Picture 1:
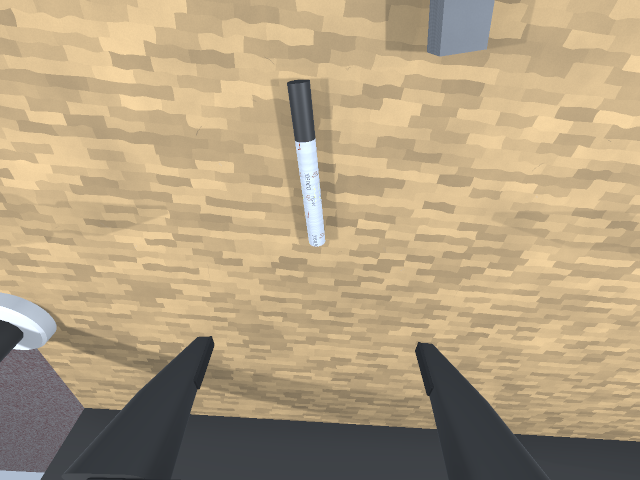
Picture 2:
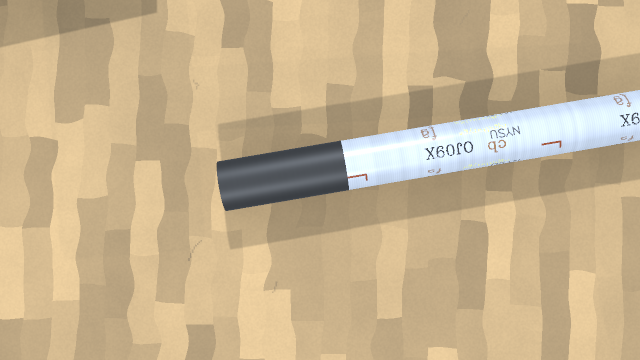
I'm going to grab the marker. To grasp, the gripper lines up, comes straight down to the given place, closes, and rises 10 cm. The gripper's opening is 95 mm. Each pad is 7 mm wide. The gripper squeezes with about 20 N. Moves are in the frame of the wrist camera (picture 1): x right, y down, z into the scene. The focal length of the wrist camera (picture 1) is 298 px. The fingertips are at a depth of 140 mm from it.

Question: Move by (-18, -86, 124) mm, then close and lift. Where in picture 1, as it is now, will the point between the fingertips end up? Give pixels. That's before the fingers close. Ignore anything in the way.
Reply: (297, 197)

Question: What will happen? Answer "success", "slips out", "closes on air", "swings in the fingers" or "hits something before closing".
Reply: success

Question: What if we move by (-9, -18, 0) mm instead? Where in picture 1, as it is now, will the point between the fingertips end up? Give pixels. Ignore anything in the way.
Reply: (295, 303)

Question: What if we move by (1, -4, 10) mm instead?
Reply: (317, 327)

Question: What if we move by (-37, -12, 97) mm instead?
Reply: (271, 285)

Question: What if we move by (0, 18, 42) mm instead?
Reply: (316, 349)

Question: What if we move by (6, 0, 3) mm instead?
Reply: (328, 340)

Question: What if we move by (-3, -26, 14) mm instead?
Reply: (310, 283)

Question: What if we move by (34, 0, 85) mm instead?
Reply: (362, 304)

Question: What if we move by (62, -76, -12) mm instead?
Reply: (459, 174)
